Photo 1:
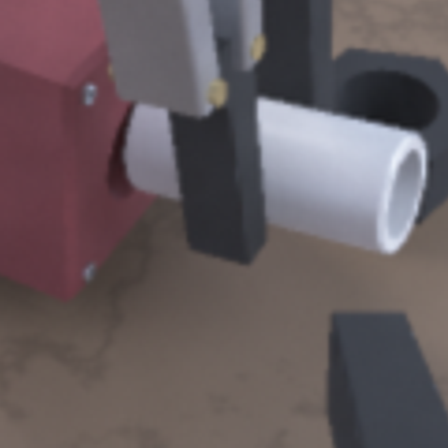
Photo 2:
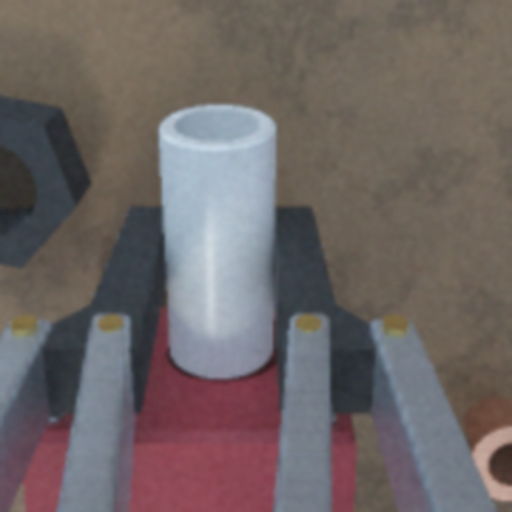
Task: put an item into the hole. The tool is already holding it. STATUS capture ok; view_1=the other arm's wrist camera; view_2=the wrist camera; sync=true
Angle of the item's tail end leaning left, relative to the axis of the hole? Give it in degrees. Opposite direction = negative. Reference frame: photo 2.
+1
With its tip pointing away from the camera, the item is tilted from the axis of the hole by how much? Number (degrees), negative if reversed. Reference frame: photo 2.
+8
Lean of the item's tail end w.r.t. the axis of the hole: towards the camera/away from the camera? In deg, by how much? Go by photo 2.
Towards, 8°
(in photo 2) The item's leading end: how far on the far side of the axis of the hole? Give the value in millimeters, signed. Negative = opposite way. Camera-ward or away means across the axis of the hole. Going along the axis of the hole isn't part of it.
-2.9
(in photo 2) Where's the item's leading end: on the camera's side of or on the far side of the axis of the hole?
Camera's side
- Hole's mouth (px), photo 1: (139, 140)
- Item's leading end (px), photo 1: (154, 133)
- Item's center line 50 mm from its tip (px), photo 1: (377, 188)
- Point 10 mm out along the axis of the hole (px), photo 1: (181, 155)
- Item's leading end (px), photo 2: (221, 344)
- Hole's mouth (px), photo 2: (223, 351)
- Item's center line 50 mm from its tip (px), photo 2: (218, 149)
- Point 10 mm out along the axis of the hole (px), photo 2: (223, 313)
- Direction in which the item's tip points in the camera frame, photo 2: [0.00, 0.92, 0.39]
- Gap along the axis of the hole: 3.4 mm
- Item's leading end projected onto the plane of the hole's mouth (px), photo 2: (221, 357)
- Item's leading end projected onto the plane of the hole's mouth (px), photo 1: (140, 128)
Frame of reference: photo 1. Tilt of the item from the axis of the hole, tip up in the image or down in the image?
Down
